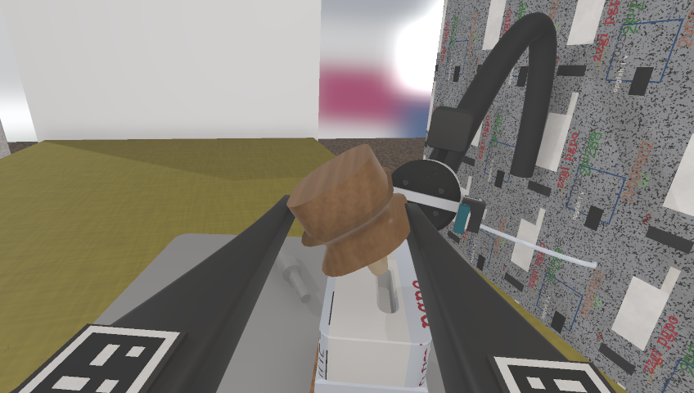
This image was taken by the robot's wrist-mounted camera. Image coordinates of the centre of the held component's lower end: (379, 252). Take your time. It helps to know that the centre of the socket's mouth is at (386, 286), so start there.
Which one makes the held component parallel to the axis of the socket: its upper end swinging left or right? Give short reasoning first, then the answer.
Leading end at (379, 252)
30 mm back along its center line: (340, 191)
If it were straight, that would be at (387, 180)
The difference has a component of 44.6 px left
At about 2.7 px/mm, that's 44.6 / 2.7 = 16.5 mm
Its upper end leans asin(16.5 / 30) = 33° that way, so its leading end points right
So: right

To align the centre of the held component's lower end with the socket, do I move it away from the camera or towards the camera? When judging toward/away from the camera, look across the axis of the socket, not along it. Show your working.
Leading end at (379, 252), socket at (386, 286)
Gap along the axis ≈ 17.0 mm
Pushed straight in, it lands at (376, 287)
Its miss has a component of 2.7 px towards the camera
Scale that way ≈ 1.42 px/mm
Offset = 2.7 / 1.42 = 1.9 mm
So: away

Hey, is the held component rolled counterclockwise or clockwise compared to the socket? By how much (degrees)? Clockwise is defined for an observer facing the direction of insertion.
2° clockwise

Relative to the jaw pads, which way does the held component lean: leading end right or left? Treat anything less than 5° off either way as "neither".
right

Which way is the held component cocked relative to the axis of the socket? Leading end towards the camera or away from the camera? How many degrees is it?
7° away

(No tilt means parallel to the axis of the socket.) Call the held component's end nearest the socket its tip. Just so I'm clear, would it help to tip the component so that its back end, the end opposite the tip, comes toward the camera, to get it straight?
No
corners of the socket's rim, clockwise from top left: (376, 266), (390, 267), (397, 311), (380, 310)
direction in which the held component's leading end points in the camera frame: [0.51, 0.80, 0.31]
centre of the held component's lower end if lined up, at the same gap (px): (390, 250)
